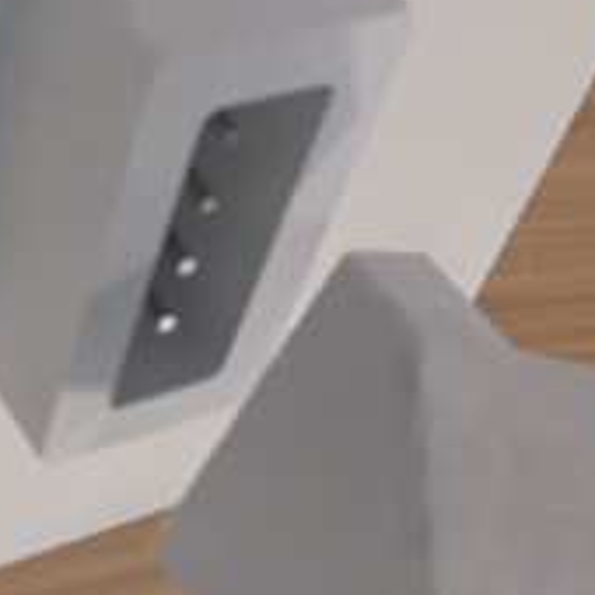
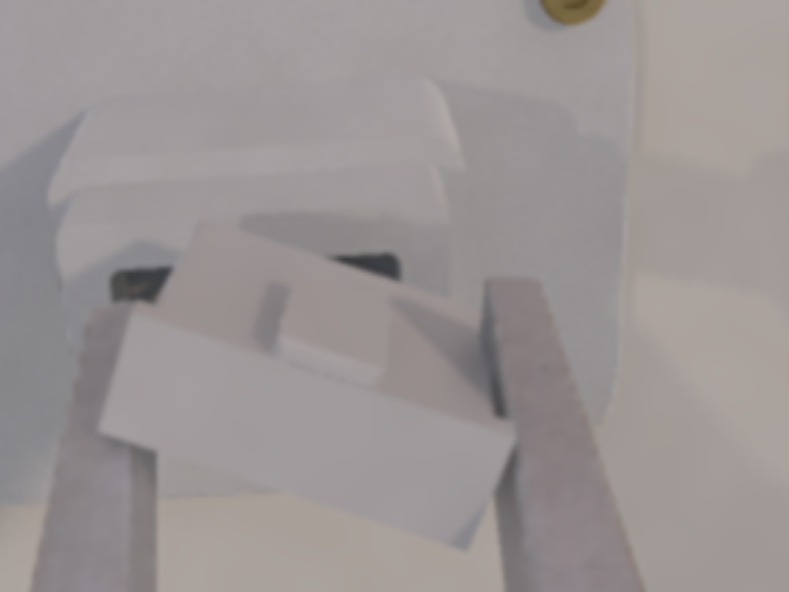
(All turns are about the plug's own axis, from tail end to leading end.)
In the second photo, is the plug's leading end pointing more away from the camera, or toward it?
Away
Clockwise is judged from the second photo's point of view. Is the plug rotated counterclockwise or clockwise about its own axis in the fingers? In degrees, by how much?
21 degrees clockwise
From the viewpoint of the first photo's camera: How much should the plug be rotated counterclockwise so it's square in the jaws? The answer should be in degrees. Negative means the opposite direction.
21
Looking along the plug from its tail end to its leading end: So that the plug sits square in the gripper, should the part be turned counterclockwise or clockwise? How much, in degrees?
21 degrees counterclockwise
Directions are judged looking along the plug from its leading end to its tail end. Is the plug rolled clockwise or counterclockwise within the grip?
Counterclockwise
